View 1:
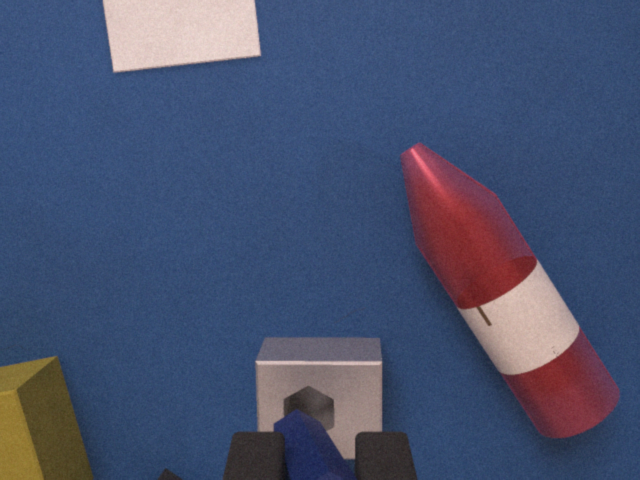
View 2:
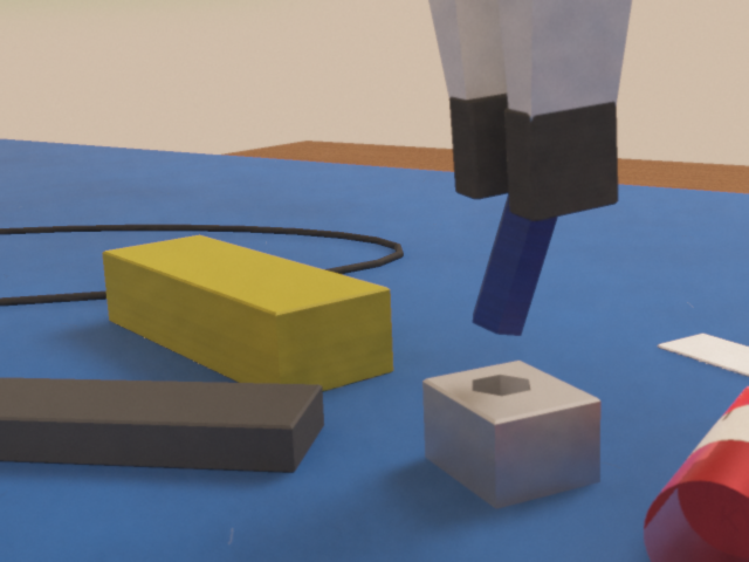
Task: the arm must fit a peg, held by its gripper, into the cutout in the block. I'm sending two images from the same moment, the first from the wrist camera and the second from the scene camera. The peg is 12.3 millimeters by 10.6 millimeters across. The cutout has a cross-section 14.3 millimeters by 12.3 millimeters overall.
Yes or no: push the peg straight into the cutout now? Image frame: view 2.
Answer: No. Swing the peg's tail end 17 deg to the left and 3 deg further from the camera, pivoting on its tip. Move the peg 0.7 mm to the right and 1.6 mm nearer to the camera. Then guide it straight in.

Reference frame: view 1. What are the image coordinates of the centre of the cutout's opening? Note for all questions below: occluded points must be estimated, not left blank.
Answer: x=308, y=413

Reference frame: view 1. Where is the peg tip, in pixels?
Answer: x=297, y=436

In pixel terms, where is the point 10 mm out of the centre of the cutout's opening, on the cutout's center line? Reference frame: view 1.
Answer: x=305, y=431

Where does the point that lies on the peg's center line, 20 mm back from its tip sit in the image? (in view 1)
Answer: x=307, y=459

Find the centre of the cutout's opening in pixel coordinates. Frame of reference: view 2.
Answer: x=500, y=385

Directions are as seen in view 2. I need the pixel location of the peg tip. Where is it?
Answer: x=496, y=324

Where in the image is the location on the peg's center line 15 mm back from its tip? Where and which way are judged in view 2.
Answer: x=516, y=259

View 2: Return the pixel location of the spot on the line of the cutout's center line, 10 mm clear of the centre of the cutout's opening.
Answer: x=500, y=340

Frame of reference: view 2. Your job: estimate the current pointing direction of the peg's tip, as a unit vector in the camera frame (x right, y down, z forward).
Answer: [-0.24, 0.92, 0.30]

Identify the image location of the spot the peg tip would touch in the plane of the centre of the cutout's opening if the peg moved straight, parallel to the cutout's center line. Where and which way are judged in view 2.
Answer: x=497, y=382

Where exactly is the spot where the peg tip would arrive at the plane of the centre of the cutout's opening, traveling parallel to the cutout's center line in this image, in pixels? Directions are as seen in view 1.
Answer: x=301, y=412
